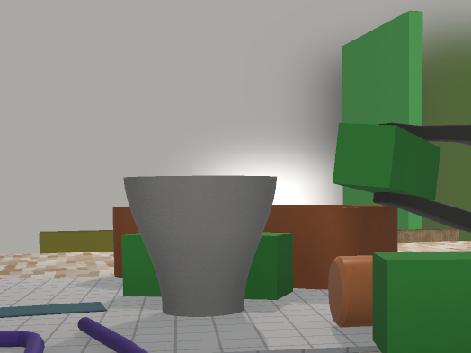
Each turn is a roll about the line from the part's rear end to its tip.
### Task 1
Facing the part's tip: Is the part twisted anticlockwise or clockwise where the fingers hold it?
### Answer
clockwise
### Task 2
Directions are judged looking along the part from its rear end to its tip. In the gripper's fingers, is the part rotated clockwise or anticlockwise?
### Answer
anticlockwise
